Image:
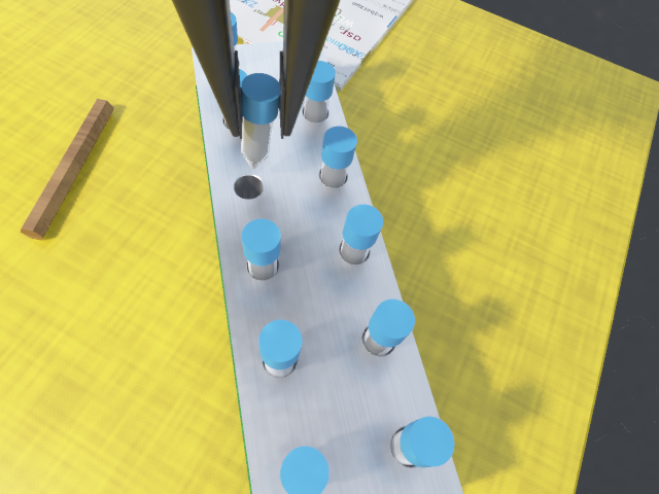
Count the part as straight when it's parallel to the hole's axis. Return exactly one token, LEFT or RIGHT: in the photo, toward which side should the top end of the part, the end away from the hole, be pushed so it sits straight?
LEFT

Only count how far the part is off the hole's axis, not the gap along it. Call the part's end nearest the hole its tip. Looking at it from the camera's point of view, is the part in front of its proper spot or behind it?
behind

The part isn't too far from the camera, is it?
Yes, it is.

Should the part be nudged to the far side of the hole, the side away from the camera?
No

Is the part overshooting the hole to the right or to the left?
right
